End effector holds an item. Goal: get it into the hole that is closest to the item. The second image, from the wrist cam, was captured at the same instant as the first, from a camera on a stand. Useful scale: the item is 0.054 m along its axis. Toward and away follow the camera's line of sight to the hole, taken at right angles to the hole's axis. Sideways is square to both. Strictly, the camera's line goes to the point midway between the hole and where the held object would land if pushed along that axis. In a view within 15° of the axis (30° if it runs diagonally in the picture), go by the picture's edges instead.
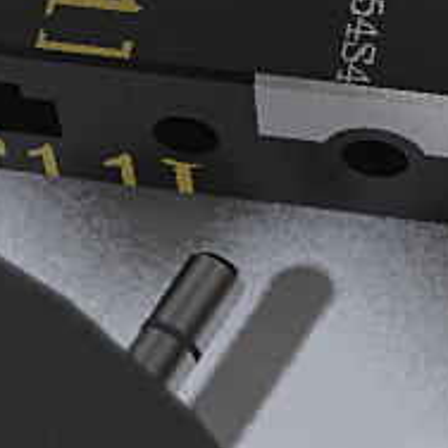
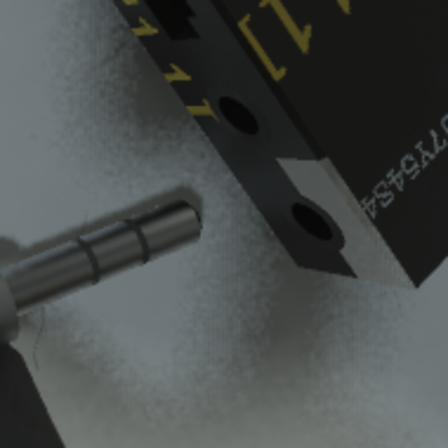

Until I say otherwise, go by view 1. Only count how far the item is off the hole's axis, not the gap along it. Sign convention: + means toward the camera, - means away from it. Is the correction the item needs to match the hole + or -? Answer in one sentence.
The correction is -.

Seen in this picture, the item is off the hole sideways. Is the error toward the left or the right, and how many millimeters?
Toward the right, 6.3 mm

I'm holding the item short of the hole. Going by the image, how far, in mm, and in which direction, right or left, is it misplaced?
6.3 mm, right

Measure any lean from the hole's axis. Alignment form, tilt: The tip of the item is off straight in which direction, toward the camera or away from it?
The tip is off straight by 5.1° toward the camera.

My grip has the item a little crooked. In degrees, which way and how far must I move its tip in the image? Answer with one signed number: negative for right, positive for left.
20.2°

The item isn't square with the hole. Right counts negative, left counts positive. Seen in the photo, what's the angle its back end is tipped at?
20.2°

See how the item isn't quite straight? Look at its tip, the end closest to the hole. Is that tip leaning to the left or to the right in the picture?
Right
